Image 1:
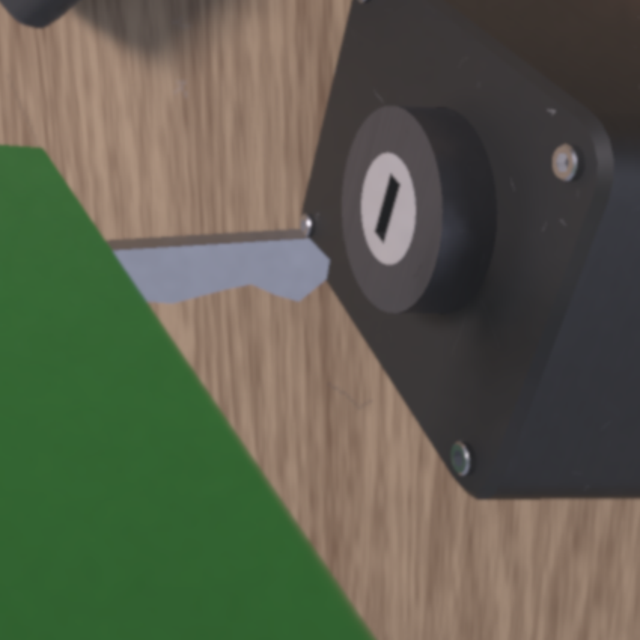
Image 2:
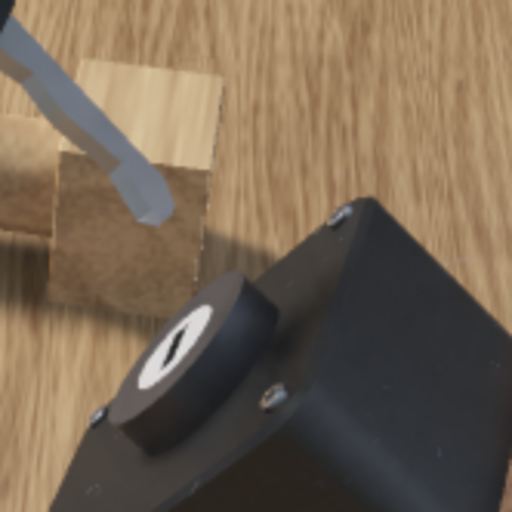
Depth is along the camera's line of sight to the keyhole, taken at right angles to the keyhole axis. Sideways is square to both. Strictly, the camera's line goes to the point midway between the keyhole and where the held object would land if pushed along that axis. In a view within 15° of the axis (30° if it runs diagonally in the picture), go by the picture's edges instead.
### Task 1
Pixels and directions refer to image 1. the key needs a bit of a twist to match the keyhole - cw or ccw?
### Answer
cw
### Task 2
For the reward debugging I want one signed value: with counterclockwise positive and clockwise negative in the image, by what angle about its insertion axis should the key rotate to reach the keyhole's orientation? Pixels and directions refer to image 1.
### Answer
-4°
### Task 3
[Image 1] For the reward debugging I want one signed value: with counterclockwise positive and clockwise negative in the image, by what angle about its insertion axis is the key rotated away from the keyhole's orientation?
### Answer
4°
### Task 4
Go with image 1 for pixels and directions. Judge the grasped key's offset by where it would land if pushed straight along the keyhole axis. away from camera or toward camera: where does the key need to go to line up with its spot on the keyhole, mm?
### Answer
away from camera, 12.1 mm
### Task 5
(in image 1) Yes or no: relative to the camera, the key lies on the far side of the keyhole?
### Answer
No
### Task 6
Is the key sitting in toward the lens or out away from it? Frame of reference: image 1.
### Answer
in
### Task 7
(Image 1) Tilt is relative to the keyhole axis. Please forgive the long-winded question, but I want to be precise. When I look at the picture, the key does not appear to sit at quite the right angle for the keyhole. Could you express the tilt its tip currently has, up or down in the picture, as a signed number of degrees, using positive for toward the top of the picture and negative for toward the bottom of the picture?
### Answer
+4°
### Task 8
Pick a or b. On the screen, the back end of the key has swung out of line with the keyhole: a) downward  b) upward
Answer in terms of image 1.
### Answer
a
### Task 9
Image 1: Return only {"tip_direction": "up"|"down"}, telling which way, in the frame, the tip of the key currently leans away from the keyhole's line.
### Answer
{"tip_direction": "up"}
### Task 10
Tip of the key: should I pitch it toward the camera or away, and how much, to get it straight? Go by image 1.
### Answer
Toward, 3°
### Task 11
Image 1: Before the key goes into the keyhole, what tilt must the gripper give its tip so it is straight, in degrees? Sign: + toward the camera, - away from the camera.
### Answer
+3°
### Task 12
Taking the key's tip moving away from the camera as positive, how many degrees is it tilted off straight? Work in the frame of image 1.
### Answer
3°
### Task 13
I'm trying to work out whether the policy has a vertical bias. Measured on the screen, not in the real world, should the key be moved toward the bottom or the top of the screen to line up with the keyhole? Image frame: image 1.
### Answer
Top
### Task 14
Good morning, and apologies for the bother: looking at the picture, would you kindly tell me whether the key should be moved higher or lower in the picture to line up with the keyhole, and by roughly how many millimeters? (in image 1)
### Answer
Higher, by 7.0 mm
